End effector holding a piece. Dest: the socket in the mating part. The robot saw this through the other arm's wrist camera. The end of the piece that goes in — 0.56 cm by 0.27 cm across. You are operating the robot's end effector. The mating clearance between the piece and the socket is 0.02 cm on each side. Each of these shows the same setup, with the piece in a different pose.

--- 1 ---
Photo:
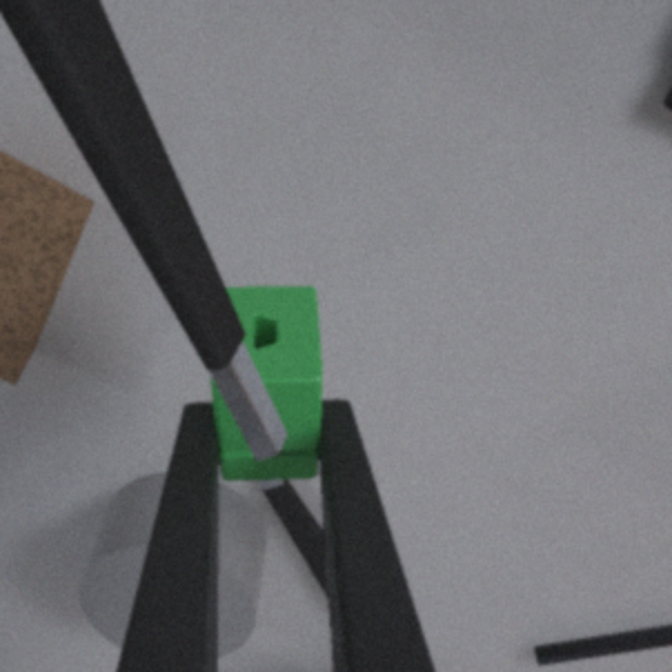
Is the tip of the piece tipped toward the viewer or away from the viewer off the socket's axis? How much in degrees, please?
toward, 14°
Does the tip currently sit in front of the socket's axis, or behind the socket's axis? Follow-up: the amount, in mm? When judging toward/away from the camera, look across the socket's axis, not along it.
in front, 21.2 mm
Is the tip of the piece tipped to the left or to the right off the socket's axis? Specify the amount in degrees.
right, 20°
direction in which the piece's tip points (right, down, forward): [0.34, 0.65, 0.68]

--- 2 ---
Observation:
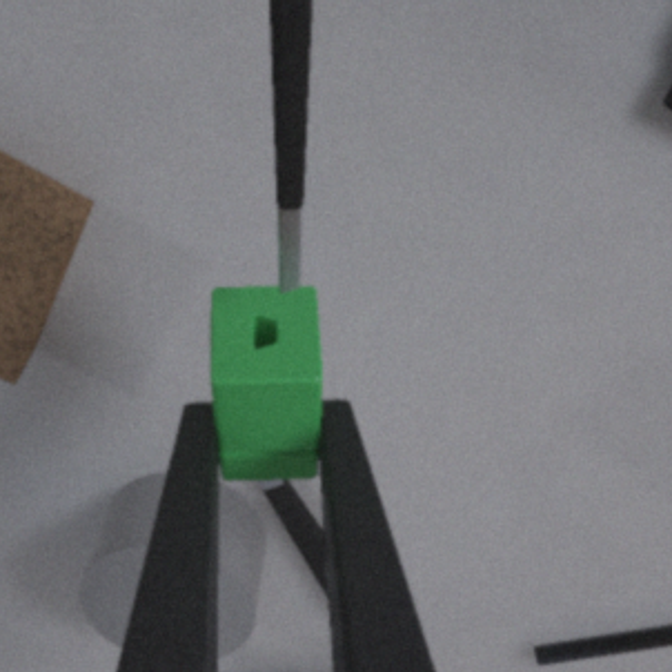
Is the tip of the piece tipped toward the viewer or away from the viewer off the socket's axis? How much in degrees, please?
away, 5°
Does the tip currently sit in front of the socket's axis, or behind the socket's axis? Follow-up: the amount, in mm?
in front, 0.2 mm
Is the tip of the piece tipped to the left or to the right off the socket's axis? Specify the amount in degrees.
0°
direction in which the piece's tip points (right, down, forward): [-0.02, 0.43, 0.90]
